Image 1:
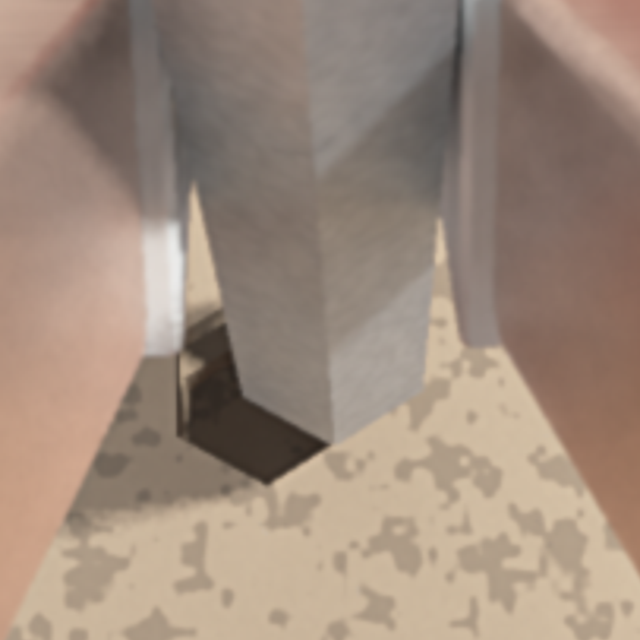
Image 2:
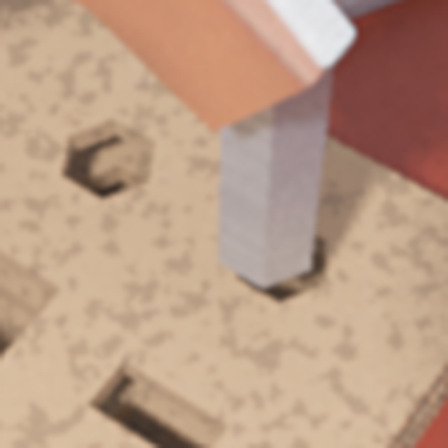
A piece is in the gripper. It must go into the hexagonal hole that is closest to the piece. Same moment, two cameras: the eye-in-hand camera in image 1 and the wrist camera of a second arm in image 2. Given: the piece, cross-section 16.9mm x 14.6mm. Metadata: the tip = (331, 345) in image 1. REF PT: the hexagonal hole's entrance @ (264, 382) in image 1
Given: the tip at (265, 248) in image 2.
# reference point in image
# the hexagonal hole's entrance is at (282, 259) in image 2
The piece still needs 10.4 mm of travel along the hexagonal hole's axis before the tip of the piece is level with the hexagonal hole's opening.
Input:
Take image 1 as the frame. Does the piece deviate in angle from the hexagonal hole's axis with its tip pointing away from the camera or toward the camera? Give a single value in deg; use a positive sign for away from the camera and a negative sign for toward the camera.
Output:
1
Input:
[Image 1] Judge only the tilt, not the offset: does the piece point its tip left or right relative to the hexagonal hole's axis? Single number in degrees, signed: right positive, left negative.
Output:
2
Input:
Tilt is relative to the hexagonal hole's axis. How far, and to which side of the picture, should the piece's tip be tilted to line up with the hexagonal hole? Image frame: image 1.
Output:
2° to the left
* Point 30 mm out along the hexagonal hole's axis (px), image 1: (257, 271)
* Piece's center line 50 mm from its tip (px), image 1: (316, 123)
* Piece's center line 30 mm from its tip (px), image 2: (273, 124)
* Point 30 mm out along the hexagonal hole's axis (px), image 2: (291, 149)
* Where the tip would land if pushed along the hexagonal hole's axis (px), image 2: (263, 283)
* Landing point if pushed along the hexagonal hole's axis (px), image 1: (330, 380)
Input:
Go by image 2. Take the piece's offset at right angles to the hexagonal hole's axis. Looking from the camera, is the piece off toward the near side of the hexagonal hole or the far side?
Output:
Near side
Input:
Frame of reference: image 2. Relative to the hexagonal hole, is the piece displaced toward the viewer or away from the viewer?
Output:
Toward the viewer
